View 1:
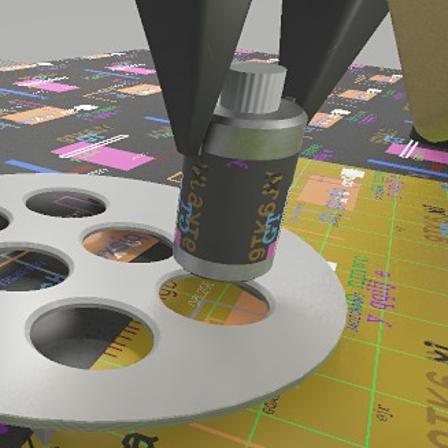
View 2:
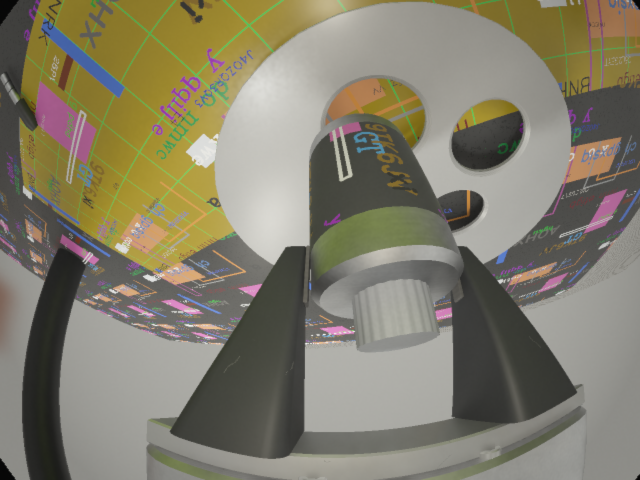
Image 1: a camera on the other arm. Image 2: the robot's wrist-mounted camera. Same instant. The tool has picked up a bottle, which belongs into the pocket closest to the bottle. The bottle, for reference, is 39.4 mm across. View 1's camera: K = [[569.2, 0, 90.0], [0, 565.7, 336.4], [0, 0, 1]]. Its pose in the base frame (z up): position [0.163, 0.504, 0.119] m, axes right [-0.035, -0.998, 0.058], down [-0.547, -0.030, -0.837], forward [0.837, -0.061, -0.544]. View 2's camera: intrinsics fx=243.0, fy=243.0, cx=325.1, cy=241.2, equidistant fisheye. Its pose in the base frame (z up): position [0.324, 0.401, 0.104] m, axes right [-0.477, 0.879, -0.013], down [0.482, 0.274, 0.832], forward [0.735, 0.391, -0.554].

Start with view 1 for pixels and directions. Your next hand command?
Swing the bottle's back end 4° away from the viewer, pivoting on its leading end. Shift the bottle 11.5 mm toward the viewer. Then slide it straight in.
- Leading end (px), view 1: (221, 260)
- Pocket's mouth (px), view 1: (214, 294)
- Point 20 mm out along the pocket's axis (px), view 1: (223, 247)
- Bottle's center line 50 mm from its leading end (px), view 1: (243, 134)
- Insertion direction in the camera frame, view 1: [-0.06, 0.84, 0.54]
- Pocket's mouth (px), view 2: (377, 127)
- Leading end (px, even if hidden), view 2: (358, 155)
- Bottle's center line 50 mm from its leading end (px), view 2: (384, 263)
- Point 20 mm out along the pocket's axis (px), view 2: (385, 155)
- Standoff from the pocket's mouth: 9.7 mm
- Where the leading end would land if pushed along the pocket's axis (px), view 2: (356, 142)
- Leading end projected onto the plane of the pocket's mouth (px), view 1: (216, 281)

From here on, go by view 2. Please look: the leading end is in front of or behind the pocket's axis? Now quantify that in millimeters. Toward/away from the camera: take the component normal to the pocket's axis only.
Behind, 5.2 mm

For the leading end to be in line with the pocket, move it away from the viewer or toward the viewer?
Toward
